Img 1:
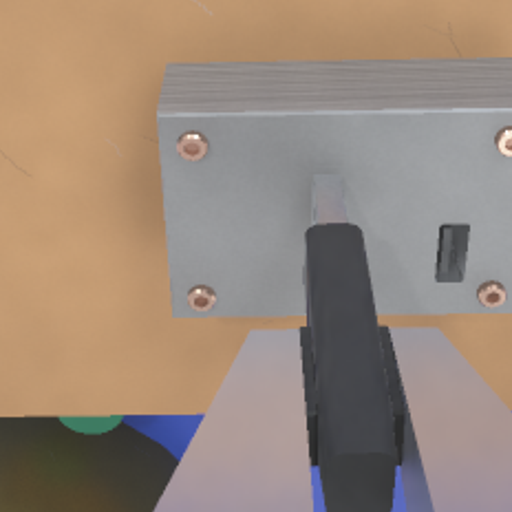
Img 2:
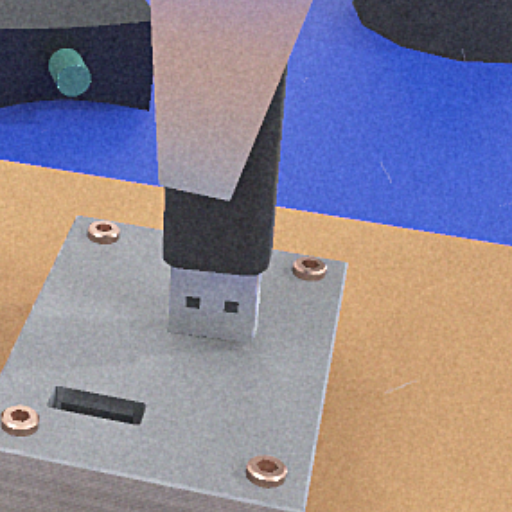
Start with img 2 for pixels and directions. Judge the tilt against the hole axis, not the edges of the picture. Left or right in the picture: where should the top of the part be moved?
Right

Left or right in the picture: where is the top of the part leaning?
Left

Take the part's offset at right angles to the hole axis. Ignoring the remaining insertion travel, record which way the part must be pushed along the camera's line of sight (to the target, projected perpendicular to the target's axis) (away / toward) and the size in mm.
Toward, 20.3 mm

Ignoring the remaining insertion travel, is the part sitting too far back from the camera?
Yes.

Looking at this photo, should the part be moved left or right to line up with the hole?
It should be moved left.
